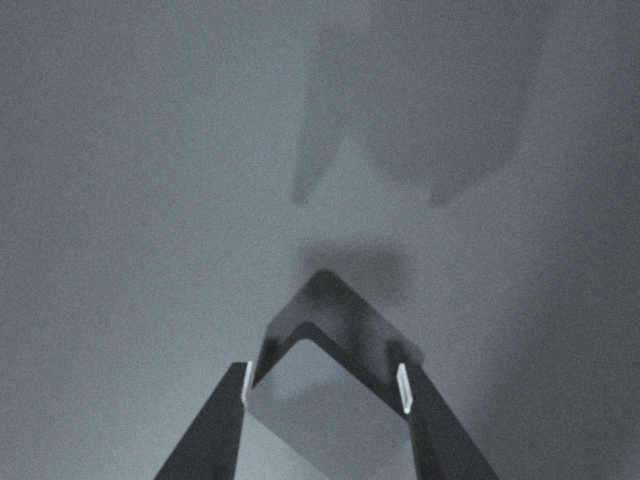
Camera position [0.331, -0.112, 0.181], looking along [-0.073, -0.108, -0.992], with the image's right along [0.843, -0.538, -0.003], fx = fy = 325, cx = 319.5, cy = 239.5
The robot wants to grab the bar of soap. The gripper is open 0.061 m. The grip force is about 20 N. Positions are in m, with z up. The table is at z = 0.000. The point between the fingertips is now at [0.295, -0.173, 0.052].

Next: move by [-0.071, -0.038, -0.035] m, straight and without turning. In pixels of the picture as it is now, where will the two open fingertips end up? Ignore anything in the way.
[198, 452] and [308, 454]

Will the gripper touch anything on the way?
Yes.

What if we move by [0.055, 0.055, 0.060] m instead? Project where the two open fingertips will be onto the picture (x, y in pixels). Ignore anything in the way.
[265, 173] and [558, 177]
